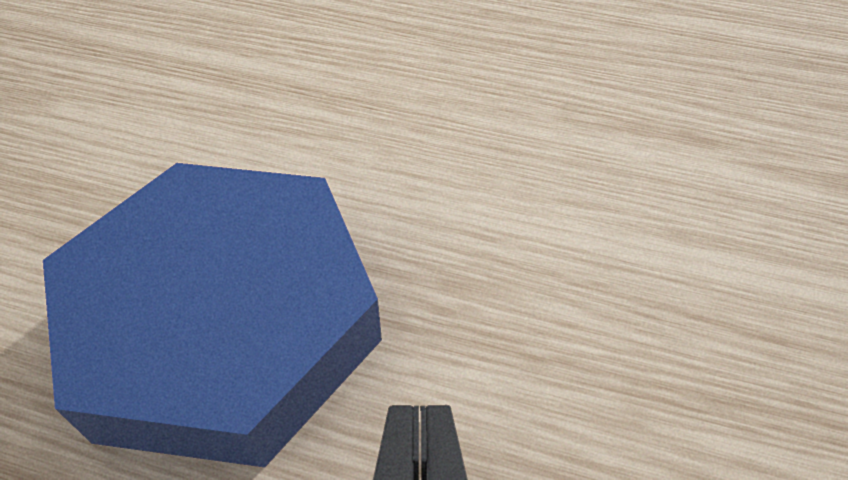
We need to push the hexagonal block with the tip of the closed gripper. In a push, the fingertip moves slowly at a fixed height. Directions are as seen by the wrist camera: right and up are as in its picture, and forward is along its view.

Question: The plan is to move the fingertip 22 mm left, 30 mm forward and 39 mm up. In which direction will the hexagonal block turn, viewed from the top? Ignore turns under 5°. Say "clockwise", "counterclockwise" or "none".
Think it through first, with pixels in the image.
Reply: The push goes from (419, 427) to (327, 222).
In the image, it goes mostly up.
The center of mass is at (216, 301). Projected to the push's height, it's at (214, 296).
The push's line passes right of the center of mass.
Pushing up, right of the center of mass, turns it counterclockwise.
Answer: counterclockwise
